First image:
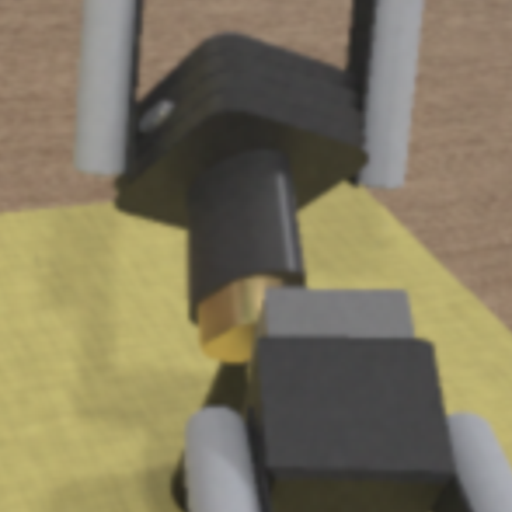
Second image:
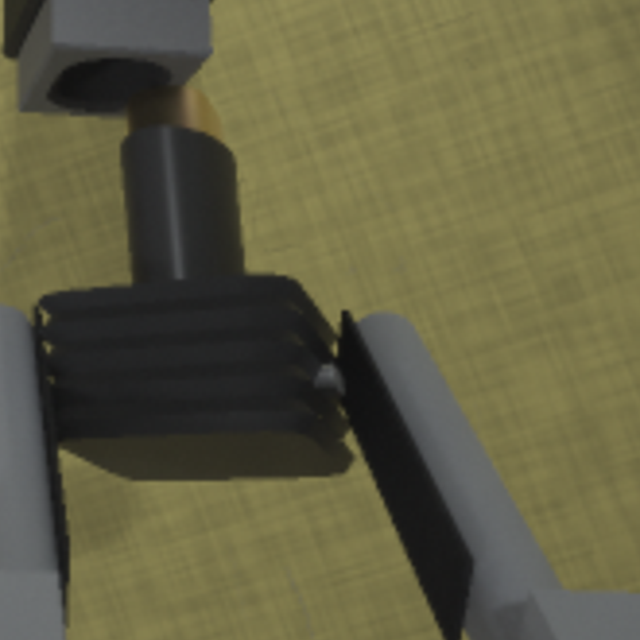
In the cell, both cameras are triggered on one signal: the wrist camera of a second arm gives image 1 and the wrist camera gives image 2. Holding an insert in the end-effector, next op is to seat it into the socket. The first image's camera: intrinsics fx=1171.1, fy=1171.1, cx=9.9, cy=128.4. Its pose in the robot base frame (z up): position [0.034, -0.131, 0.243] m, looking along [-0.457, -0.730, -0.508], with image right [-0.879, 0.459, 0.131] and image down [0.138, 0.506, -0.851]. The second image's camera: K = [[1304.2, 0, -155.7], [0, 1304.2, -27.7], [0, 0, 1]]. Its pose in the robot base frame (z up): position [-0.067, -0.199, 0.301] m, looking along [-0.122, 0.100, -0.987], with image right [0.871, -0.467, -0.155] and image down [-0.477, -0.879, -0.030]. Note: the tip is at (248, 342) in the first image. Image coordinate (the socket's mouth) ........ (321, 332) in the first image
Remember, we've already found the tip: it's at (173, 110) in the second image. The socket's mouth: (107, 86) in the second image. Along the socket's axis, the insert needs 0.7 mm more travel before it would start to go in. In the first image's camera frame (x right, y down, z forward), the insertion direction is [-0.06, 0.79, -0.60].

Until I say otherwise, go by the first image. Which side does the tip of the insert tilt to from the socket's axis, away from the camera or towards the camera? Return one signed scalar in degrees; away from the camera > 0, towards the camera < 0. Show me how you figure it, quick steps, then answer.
Tip at (248, 342)
30 mm back along its center line: (233, 148)
If it were straight, that would be at (235, 158)
The difference has a component of 10.6 px towards the camera
At about 4.02 px/mm, that's 10.6 / 4.02 = 2.6 mm
Its tail end leans asin(2.6 / 30) = 5° that way, so its tip points away from the camera
Answer: 5
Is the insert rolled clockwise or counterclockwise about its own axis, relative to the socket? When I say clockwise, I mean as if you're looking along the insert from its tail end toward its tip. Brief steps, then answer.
Across its tip, its midline runs from (220, 335) to (276, 348)
Matched to the socket, that would run from (214, 342) to (282, 342)
So it's rolled about 30° counterclockwise
Answer: Counterclockwise
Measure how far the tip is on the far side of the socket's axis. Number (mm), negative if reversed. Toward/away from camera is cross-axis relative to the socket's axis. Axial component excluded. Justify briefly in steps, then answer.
The first image: tip at (248, 342), socket at (321, 332)
The second image: tip at (173, 110), socket at (107, 86)
Let g be the gap along the axis, d the offset away from the first image's camera, and s the offset to the right in the first image
s ≈ -9.3 mm
In the first image it looks -0.7 mm out along the axis: 0.89 g - 0.46 d - 0.02 s = -0.7
In the second image it looks 2.8 mm out along the axis: 0.95 g + 0.3 d - 0.12 s = 2.8
Solving: g = 0.7 mm, d = 3.3 mm
Answer: 3.3
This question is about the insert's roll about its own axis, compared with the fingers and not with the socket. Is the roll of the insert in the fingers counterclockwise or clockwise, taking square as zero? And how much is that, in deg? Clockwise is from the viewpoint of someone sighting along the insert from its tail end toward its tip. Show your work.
Across its tip, its midline runs from (220, 335) to (276, 348)
Square in the fingers, that would run from (215, 340) to (282, 343)
So it's rolled about 24° counterclockwise
Answer: Counterclockwise, 24°
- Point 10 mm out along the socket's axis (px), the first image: (313, 264)
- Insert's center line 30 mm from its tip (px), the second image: (198, 376)
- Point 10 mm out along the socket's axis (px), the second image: (110, 173)
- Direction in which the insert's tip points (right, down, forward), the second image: [0.04, -0.88, 0.48]
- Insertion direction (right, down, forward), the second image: [0.05, -0.91, 0.40]
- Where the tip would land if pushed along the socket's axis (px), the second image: (173, 104)
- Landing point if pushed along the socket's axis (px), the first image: (249, 347)
